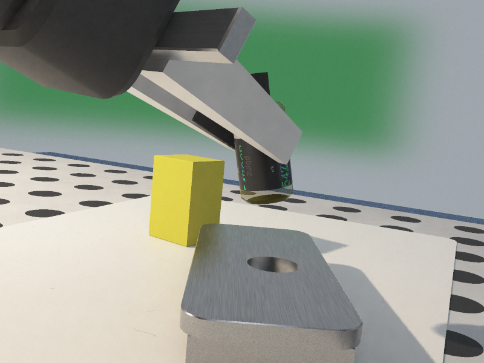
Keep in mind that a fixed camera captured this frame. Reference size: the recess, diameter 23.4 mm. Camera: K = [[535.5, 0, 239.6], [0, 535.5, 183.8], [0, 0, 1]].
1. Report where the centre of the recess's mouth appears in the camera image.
(273, 264)
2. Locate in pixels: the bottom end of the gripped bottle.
(267, 199)
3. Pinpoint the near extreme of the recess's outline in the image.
(272, 272)
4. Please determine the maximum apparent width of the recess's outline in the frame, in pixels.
53 px
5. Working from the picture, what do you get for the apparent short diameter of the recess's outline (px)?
15 px
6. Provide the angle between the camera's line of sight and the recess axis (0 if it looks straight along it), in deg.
74 deg
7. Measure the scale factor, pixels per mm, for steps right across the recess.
2.3
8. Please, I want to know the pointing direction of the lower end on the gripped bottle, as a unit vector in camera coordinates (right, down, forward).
[0.11, 0.98, 0.18]
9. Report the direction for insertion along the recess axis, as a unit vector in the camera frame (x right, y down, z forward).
[-0.09, 0.99, 0.14]
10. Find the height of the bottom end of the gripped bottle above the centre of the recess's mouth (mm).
31 mm
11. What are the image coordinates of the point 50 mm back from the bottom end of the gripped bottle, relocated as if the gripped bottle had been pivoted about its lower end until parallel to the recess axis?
(279, 77)
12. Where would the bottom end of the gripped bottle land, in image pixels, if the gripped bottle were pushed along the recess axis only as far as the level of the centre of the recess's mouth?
(260, 270)
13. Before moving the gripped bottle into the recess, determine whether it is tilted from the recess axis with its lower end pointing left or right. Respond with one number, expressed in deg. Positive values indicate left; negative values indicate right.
-12
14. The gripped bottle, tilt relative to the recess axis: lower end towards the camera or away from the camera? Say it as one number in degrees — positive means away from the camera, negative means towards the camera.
3
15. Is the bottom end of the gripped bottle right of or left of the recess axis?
Left
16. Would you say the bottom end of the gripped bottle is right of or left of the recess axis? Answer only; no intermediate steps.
Left
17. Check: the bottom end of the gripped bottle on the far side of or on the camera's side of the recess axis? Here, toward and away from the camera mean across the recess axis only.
Camera's side
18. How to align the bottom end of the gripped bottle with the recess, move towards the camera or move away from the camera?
Away
